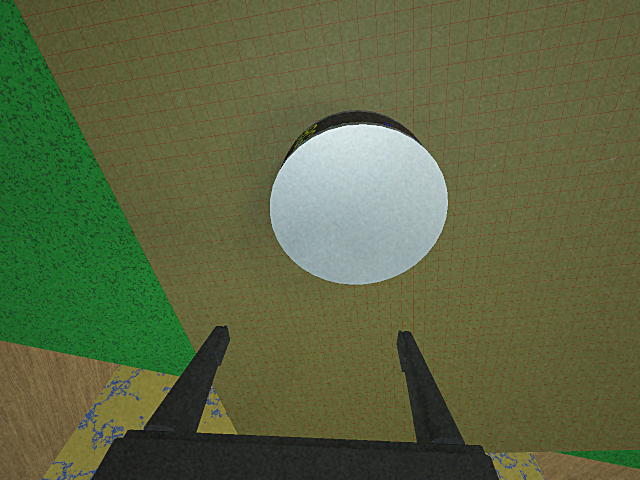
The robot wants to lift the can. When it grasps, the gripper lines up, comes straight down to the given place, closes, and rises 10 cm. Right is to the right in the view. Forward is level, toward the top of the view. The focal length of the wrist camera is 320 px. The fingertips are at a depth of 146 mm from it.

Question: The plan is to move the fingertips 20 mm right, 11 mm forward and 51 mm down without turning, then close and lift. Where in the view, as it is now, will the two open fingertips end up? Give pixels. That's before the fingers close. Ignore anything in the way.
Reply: (286, 252) and (421, 254)

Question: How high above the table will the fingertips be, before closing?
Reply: 21 mm

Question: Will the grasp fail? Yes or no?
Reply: Yes
